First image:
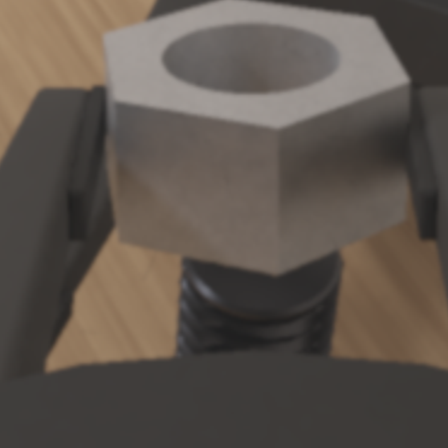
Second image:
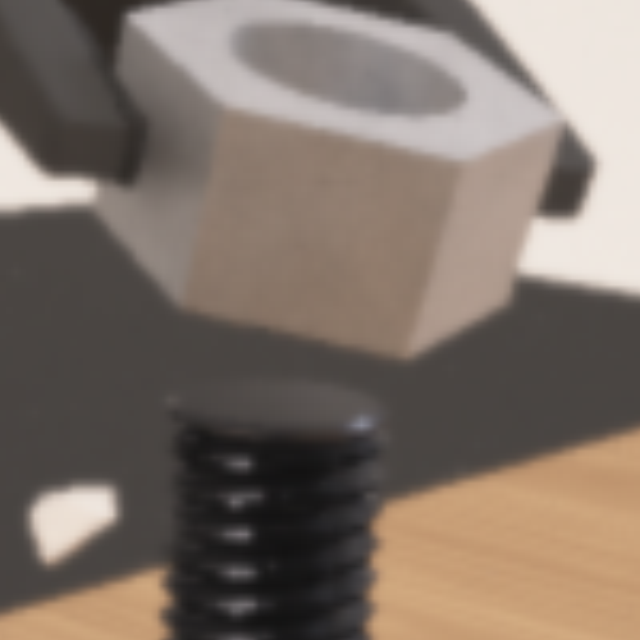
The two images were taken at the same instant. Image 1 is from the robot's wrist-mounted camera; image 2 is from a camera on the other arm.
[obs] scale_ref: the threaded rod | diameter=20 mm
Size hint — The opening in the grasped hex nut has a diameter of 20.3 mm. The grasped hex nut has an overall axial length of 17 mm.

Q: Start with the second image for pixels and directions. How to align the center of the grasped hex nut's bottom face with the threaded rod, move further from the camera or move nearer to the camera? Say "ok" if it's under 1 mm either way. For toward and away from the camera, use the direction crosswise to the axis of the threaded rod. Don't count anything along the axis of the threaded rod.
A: nearer

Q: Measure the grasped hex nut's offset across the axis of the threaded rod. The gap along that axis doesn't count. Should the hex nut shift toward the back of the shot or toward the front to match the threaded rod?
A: Toward the front

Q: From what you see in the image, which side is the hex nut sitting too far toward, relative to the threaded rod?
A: The right

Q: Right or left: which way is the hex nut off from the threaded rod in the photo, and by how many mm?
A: Right, 1.2 mm

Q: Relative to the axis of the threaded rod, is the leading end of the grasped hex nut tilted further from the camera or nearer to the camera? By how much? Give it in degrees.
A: further, 14.2°

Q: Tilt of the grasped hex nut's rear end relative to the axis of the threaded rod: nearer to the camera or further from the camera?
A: nearer

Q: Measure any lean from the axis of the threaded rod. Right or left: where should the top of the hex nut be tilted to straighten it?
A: left

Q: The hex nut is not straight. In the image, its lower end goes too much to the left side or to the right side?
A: left
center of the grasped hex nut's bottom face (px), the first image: (251, 193)
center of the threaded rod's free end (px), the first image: (263, 251)
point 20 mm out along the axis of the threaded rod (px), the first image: (276, 127)
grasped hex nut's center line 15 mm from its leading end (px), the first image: (251, 73)
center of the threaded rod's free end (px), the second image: (278, 401)
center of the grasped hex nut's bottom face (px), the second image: (300, 258)
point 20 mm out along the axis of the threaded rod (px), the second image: (291, 165)
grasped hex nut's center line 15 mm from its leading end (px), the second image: (341, 90)
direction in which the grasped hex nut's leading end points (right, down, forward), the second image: [-0.21, 0.79, 0.57]
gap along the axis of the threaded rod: 11.9 mm
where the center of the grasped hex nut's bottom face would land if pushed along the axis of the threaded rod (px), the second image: (292, 394)
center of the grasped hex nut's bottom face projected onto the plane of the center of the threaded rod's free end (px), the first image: (244, 266)
